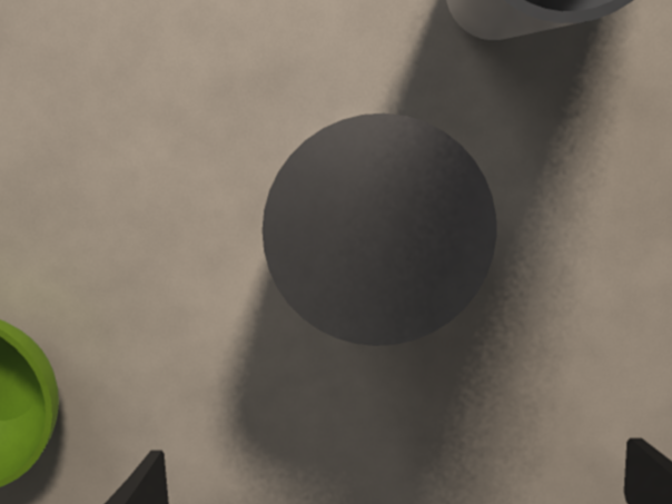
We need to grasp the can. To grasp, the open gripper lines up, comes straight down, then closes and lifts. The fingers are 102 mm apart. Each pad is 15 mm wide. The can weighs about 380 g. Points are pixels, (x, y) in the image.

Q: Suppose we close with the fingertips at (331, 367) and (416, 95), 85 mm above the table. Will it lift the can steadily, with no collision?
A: Yes
